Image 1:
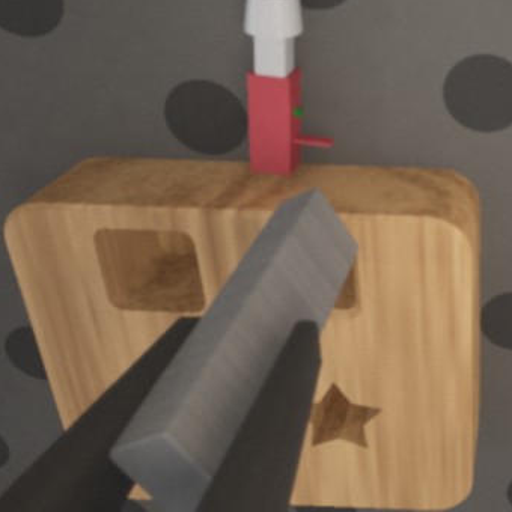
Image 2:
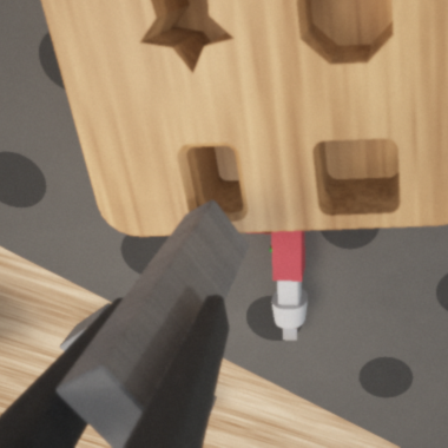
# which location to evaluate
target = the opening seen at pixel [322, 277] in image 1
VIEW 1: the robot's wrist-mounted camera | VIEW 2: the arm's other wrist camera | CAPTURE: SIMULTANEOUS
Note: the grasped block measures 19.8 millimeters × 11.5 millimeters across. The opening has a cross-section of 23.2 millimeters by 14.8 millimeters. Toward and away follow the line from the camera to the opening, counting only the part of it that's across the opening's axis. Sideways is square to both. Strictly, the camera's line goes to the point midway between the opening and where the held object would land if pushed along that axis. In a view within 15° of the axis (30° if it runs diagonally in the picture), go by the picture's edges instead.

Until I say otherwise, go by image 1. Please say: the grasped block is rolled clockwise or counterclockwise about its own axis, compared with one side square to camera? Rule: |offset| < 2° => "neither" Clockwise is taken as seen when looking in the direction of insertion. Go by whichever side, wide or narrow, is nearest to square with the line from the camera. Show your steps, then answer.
Across its tip, its midline runs from [299, 195] to [341, 253]
Square to the camera, that would run from [284, 207] to [356, 241]
So it's rolled about 34° clockwise
Final answer: Clockwise
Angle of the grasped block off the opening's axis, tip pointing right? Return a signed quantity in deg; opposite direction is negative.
0
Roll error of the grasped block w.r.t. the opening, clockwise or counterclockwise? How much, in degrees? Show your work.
Across its tip, its midline runs from [299, 195] to [341, 253]
Matched to the opening, that would run from [316, 192] to [324, 256]
So it's rolled about 27° counterclockwise
Final answer: 27° counterclockwise
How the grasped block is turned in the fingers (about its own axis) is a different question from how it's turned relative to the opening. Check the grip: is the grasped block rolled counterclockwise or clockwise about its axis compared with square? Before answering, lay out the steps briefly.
Across its tip, its midline runs from [299, 195] to [341, 253]
Square in the fingers, that would run from [316, 192] to [324, 256]
So it's rolled about 27° counterclockwise
Final answer: Counterclockwise
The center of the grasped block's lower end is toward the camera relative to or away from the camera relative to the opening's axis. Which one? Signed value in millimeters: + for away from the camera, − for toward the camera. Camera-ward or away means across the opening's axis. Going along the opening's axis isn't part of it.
-15.1
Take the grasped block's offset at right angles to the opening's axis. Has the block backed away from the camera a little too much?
No
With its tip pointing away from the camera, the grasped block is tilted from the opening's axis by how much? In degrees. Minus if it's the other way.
-3
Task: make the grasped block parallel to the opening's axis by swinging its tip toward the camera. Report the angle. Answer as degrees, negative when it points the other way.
-3
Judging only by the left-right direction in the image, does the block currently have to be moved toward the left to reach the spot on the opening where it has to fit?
No
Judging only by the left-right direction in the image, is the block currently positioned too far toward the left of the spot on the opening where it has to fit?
Yes
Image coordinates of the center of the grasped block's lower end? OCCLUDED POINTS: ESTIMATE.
[320, 225]
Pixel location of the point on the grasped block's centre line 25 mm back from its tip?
[278, 301]
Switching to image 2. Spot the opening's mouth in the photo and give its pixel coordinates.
[213, 183]
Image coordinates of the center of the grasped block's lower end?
[217, 230]
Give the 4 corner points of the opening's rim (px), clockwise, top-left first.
[182, 150], [231, 148], [242, 215], [195, 217]
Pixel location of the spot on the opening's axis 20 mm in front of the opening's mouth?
[187, 221]
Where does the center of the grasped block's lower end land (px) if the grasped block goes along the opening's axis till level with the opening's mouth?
[218, 229]
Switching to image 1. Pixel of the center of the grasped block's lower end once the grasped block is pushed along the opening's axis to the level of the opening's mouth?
[321, 223]
